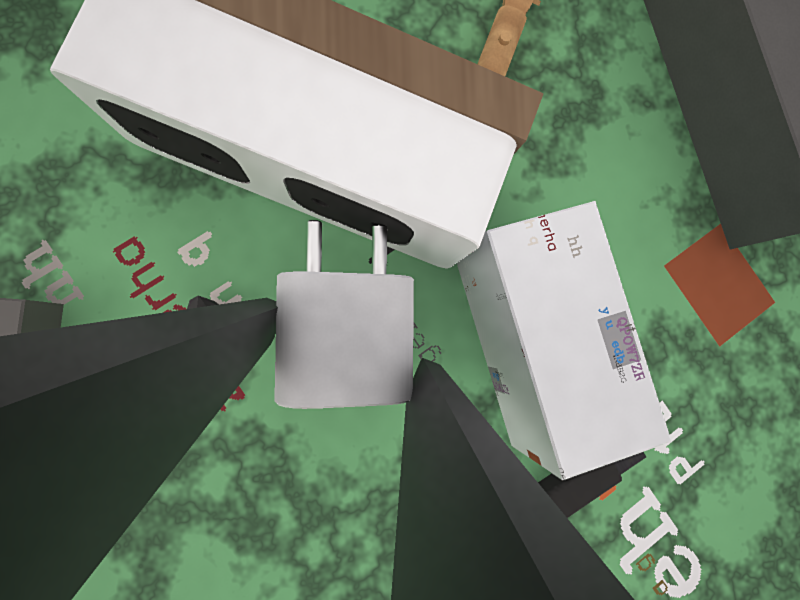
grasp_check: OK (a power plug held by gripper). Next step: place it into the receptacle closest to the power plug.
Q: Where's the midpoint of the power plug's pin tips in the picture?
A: (347, 223)
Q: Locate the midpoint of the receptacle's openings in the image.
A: (349, 214)
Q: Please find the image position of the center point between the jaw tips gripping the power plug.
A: (347, 349)
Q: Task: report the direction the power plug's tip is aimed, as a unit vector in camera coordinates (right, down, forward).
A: [0.01, -1.00, 0.04]
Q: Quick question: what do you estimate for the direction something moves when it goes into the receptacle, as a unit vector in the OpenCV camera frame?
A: [0.36, -0.93, 0.11]
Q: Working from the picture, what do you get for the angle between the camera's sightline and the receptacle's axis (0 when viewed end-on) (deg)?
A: 76 deg
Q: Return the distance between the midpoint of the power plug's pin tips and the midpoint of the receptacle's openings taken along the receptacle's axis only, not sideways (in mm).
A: 4 mm
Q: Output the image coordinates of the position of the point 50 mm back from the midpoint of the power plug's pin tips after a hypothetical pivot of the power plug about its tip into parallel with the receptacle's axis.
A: (280, 387)
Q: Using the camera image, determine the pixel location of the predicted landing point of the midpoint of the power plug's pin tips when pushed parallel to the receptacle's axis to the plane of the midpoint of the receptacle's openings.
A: (353, 210)
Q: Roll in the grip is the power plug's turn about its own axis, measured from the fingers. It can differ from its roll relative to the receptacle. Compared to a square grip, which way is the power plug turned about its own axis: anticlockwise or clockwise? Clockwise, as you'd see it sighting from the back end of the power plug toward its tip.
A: clockwise
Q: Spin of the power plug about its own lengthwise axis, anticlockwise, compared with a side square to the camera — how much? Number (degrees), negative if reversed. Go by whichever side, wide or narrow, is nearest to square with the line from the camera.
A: -10
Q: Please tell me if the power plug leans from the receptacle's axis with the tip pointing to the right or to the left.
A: left
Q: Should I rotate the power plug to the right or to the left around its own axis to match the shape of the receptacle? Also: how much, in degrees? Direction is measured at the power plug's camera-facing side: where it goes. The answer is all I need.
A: left, 11 deg
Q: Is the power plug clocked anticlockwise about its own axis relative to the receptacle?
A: no
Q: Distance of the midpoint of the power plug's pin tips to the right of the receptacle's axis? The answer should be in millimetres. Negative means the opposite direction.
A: 0
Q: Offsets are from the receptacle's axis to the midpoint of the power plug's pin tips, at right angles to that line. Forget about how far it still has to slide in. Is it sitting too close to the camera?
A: Yes
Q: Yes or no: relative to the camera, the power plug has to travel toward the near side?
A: No
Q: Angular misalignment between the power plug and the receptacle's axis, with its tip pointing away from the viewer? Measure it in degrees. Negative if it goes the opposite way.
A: -1
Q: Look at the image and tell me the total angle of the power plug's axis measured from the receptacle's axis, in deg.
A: 21 deg
